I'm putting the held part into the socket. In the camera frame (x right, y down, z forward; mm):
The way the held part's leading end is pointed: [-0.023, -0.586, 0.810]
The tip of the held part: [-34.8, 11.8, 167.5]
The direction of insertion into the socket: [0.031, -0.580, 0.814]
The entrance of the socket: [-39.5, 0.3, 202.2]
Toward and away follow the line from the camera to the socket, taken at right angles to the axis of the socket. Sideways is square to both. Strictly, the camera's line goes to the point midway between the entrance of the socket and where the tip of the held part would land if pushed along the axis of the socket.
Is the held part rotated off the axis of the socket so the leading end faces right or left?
Left
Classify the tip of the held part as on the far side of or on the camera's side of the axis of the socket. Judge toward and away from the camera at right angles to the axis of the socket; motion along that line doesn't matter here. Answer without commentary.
Camera's side
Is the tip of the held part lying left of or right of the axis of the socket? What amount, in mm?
Right, 2 mm
